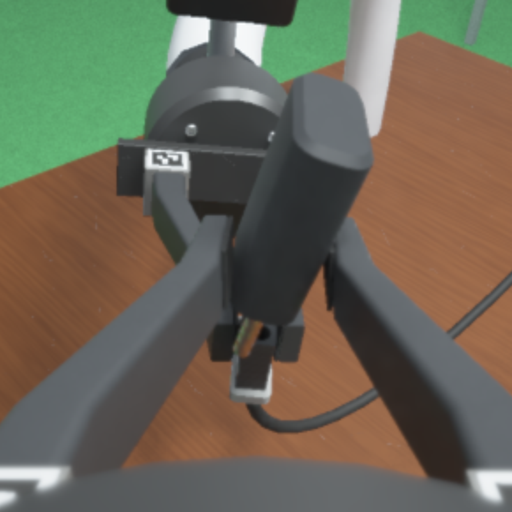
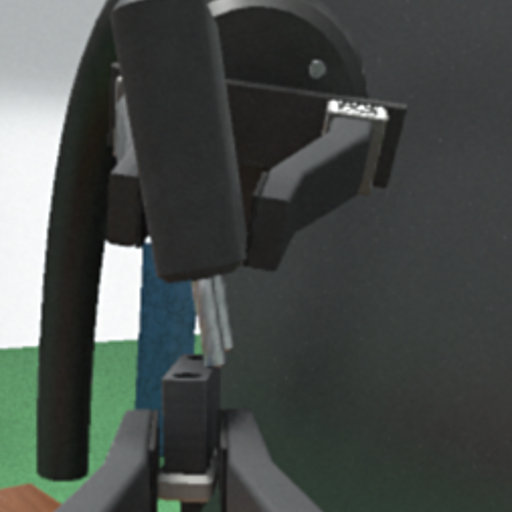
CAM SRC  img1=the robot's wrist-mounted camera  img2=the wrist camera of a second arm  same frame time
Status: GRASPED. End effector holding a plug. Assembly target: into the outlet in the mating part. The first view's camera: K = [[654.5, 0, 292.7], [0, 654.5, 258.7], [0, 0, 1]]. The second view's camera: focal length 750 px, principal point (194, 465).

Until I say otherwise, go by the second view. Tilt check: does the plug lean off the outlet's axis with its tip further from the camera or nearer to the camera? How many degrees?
1.2° nearer

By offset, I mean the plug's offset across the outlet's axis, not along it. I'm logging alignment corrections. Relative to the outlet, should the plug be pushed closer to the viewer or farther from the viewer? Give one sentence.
It should be pushed closer to the viewer.

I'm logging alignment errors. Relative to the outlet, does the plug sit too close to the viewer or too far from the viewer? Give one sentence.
It sits too far from the viewer.

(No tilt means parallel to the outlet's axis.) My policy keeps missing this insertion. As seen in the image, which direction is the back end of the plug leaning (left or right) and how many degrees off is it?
Left, 9.9 degrees

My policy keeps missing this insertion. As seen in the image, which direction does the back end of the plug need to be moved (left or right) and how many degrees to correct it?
Right, 9.9 degrees
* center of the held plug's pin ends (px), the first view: (242, 324)
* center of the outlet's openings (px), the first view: (261, 306)
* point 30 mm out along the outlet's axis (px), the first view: (277, 220)
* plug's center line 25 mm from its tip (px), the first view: (272, 255)
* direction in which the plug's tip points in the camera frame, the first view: [-0.33, 0.72, 0.61]
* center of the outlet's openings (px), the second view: (193, 366)
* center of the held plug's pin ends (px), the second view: (220, 357)
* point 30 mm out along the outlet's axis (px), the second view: (194, 210)
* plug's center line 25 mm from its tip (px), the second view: (201, 236)
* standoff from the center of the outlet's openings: 0.4 mm
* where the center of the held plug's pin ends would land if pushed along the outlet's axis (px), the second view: (220, 359)
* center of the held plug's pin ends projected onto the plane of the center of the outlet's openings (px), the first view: (242, 325)
